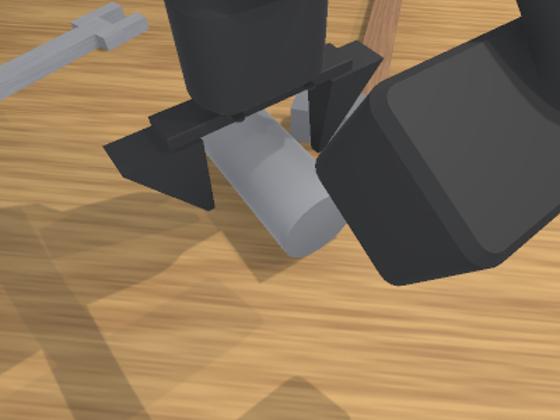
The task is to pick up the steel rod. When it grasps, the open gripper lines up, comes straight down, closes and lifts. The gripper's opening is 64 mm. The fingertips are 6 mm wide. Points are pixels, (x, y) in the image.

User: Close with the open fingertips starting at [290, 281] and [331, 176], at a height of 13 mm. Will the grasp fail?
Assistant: Yes.
